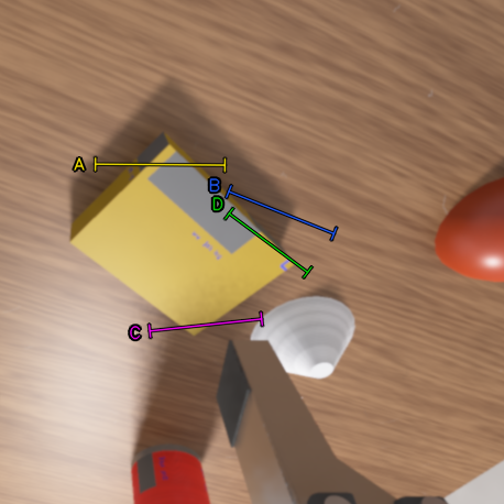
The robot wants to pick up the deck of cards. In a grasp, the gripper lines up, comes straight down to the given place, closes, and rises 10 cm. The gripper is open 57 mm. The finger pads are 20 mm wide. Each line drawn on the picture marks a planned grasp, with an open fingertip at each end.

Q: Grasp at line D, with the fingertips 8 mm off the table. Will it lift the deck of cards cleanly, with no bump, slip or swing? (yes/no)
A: no
